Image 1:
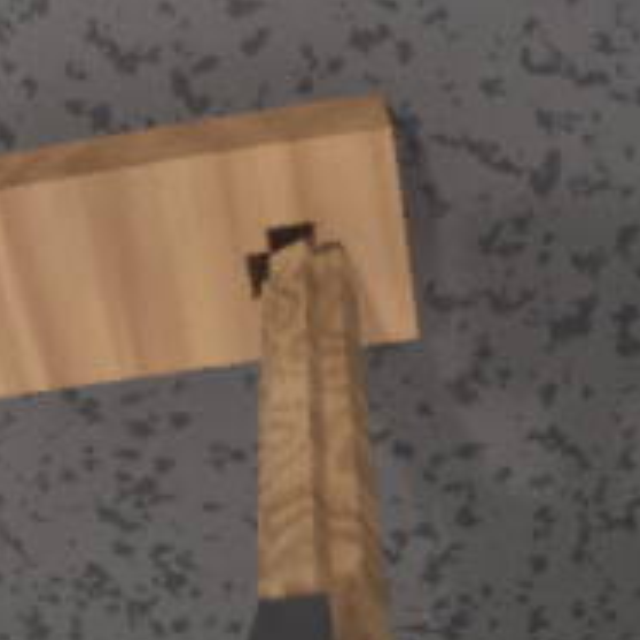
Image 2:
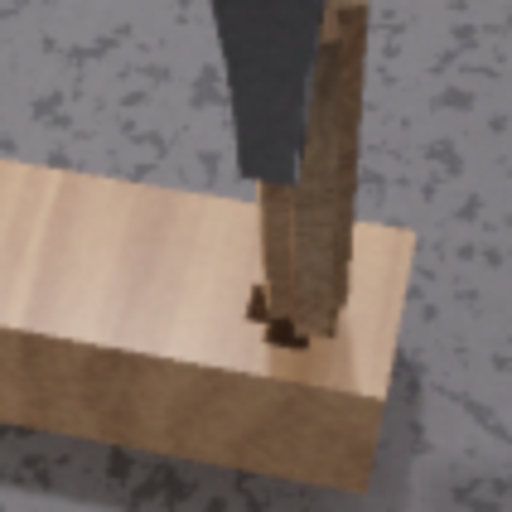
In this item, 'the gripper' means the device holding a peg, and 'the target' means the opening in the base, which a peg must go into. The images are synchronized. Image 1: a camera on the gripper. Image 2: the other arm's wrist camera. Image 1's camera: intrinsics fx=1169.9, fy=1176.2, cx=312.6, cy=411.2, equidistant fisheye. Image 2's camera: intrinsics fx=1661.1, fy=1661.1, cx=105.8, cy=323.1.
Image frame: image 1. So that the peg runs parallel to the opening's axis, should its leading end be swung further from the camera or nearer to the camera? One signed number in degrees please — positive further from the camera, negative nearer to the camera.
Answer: 15
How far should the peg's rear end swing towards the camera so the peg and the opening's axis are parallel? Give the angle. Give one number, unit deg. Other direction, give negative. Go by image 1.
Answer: 15
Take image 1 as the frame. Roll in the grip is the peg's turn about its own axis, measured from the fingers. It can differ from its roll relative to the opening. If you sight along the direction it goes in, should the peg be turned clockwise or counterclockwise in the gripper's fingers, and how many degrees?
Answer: Clockwise, 21 degrees
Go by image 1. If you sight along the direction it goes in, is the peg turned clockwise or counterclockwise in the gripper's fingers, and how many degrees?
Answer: Counterclockwise, 21 degrees
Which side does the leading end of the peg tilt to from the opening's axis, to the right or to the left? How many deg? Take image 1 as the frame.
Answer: Left, 2 deg
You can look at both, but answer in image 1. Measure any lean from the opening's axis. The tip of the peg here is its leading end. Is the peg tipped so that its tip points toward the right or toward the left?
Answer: Its tip points toward the left.
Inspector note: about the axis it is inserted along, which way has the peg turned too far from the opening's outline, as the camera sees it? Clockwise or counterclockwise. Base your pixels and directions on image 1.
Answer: counterclockwise
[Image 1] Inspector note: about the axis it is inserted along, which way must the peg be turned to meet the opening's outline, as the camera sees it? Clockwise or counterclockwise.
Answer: clockwise
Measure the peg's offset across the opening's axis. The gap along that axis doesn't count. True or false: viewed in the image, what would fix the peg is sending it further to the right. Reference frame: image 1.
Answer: False
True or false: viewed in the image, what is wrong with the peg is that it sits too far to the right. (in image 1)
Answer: True
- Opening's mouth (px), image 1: (297, 271)
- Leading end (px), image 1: (308, 278)
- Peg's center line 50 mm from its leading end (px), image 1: (318, 523)
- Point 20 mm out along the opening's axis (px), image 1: (295, 317)
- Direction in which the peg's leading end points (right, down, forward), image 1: [-0.03, -0.64, 0.77]
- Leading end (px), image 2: (305, 297)
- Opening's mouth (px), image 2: (293, 309)
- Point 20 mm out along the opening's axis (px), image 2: (300, 234)
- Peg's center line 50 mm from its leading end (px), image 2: (305, 165)
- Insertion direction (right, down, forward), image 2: [0.04, 0.55, 0.83]
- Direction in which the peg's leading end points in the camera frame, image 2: [0.11, 0.32, 0.94]
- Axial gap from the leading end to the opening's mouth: 4 mm
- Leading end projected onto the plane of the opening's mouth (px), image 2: (304, 311)
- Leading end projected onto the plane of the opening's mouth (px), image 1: (308, 270)
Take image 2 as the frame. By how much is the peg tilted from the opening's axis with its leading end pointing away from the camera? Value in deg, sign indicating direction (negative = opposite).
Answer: 15
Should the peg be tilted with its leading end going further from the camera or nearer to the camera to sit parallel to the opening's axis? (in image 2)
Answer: Nearer
